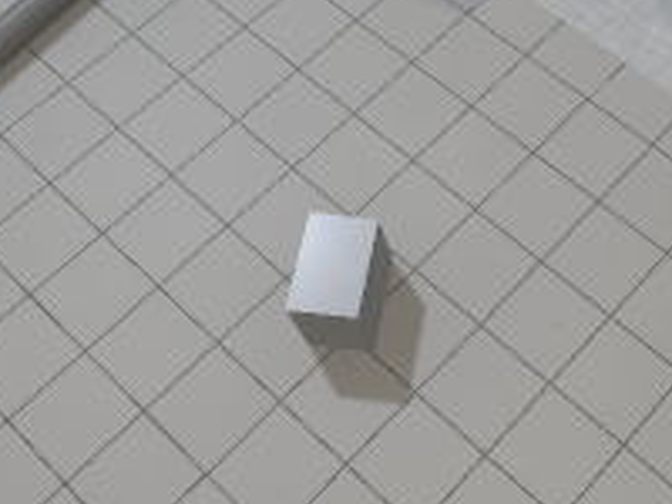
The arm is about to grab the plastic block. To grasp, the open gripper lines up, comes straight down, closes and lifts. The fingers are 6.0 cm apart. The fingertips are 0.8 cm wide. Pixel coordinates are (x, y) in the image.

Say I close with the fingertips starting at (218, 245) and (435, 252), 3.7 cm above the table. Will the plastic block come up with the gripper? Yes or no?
No
